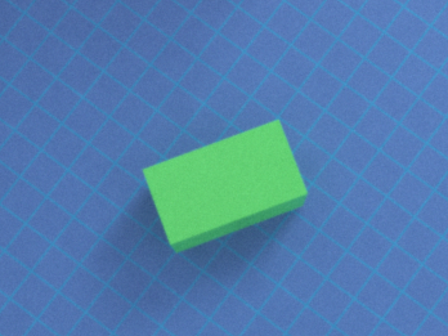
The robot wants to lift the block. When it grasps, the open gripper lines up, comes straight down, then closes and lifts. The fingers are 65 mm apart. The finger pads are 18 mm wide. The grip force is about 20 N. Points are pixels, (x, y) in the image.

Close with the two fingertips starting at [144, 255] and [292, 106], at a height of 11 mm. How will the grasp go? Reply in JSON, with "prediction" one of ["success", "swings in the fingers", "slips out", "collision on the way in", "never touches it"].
{"prediction": "success"}
